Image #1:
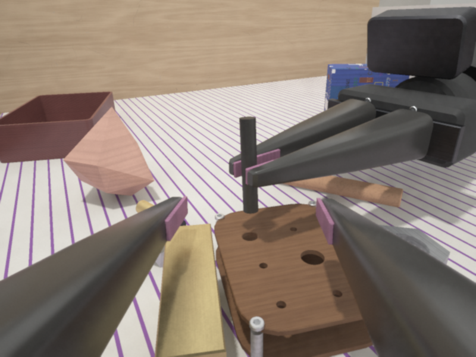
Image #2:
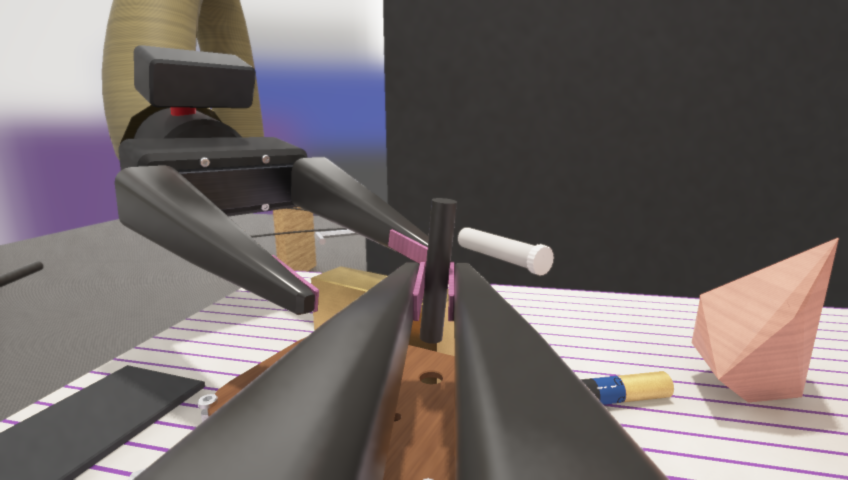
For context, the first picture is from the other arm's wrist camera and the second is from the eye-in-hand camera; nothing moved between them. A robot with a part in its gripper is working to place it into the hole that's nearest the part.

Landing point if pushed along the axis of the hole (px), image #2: (431, 378)
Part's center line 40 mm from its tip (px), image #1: (248, 137)
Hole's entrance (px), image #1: (249, 235)
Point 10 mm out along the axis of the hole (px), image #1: (249, 220)
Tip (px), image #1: (250, 210)
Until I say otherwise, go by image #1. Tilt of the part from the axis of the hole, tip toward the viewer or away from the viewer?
Toward
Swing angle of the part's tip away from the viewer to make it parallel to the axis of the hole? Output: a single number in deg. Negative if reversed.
+6
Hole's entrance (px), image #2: (431, 377)
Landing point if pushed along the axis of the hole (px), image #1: (250, 235)
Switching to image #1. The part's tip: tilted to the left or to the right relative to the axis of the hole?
Right
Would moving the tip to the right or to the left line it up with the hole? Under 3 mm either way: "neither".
neither
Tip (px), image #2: (430, 337)
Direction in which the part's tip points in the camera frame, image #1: [0.04, 0.94, 0.33]
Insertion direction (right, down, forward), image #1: [0.02, 0.91, 0.42]
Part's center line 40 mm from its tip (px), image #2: (441, 230)
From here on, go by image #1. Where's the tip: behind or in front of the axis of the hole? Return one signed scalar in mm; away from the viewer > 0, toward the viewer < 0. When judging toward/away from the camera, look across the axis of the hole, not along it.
+0.5
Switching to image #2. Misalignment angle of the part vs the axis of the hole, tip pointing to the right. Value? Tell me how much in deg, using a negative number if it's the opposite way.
-5
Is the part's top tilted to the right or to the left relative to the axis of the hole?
Right
